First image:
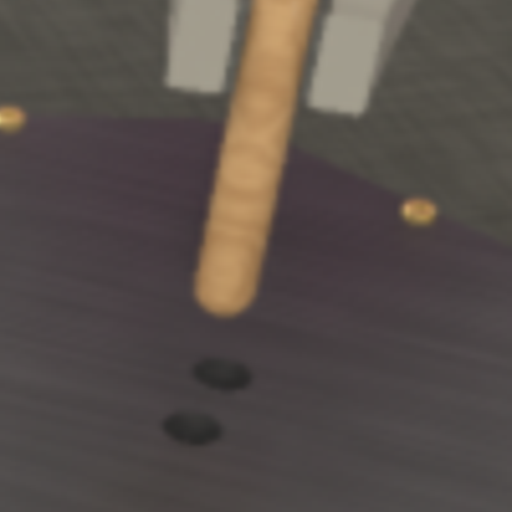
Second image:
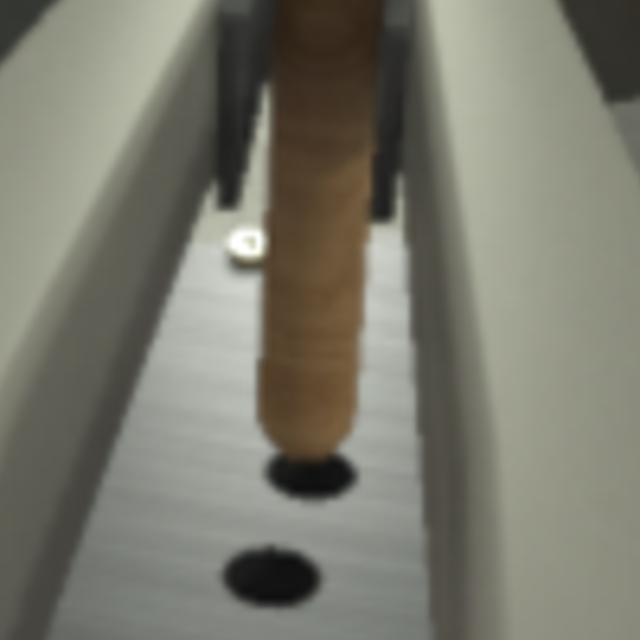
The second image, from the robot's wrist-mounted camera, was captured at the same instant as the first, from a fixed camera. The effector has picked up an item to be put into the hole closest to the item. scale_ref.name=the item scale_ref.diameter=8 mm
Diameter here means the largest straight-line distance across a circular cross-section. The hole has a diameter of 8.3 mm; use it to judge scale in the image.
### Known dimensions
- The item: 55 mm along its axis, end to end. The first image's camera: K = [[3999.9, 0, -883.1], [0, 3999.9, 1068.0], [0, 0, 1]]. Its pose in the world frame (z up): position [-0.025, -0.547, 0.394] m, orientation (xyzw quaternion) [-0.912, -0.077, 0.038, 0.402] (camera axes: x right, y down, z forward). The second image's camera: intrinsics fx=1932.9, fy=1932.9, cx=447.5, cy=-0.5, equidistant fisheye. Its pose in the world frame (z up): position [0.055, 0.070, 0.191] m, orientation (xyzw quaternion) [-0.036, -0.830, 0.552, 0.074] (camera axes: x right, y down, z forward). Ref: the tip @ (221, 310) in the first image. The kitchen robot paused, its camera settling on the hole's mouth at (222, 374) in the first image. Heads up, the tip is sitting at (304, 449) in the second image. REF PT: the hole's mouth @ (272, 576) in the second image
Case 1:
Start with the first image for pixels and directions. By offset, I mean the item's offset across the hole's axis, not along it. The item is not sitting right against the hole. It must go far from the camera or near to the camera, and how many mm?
Far from the camera, by 2.5 mm.

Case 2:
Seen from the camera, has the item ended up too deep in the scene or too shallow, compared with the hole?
Too shallow

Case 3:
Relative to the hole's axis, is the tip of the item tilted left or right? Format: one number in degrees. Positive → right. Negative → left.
0
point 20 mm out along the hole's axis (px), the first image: (248, 248)
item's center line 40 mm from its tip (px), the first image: (276, 43)
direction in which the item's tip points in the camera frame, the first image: [0.01, 0.74, 0.67]
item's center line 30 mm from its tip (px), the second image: (324, 110)
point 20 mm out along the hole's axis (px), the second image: (281, 375)
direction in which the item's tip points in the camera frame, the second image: [-0.08, 0.92, 0.38]
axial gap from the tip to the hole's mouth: 11.4 mm
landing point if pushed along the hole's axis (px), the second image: (298, 559)
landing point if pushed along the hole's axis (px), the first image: (206, 381)
